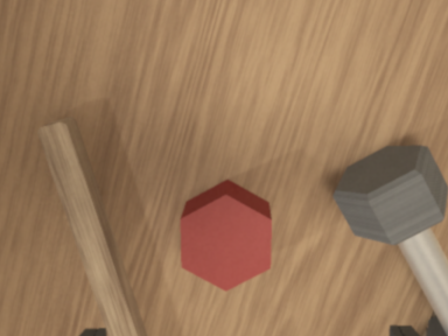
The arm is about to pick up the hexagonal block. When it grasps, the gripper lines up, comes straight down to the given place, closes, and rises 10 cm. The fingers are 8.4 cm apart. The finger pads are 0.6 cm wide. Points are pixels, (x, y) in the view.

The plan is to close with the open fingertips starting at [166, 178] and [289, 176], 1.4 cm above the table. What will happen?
The fingers miss it, and close on air.
